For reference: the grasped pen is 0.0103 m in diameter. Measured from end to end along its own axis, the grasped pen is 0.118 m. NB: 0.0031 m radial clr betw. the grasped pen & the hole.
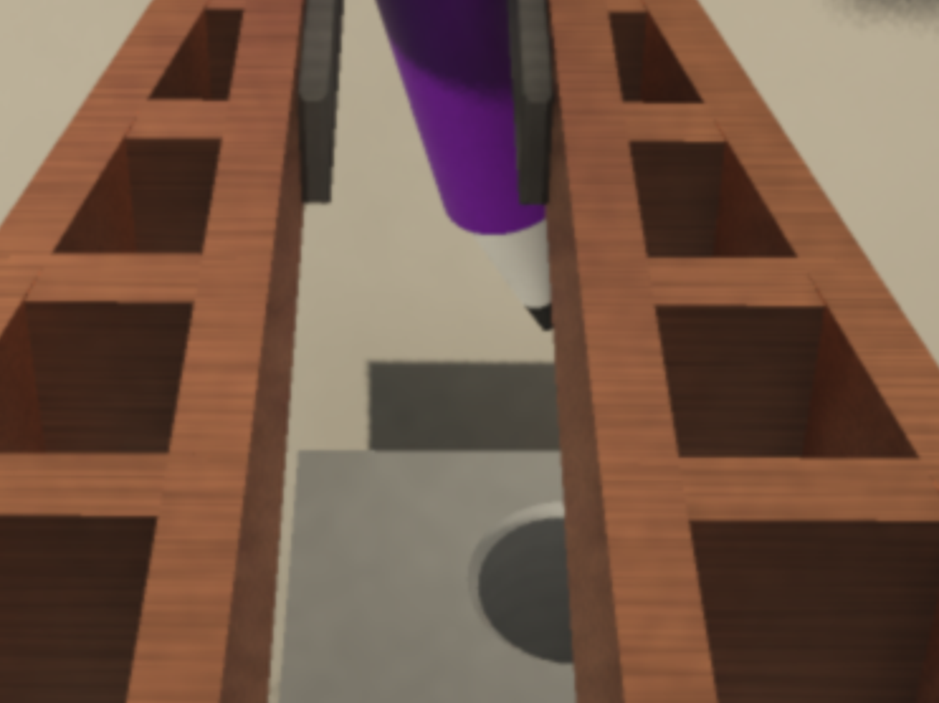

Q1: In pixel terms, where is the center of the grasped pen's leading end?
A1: (547, 326)
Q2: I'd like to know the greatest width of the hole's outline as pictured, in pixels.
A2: 187 px
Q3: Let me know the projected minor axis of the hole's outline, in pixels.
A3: 146 px
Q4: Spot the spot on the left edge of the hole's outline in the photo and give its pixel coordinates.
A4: (478, 573)
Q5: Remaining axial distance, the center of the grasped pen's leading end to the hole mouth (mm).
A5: 24.5 mm
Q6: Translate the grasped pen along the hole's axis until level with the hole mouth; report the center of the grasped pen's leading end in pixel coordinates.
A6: (537, 528)
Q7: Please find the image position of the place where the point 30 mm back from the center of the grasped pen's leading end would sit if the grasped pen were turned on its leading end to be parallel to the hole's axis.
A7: (562, 31)
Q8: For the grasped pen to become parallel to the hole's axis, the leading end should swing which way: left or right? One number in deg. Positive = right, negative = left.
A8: -14
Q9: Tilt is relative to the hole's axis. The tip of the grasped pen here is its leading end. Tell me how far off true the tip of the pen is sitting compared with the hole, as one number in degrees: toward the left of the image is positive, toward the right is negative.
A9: -14°
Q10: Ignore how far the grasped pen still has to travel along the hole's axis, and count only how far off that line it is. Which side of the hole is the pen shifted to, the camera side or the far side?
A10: The far side, 5.7 mm.
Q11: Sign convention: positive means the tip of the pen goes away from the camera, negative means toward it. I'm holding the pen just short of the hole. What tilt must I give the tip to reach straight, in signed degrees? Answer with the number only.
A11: -6
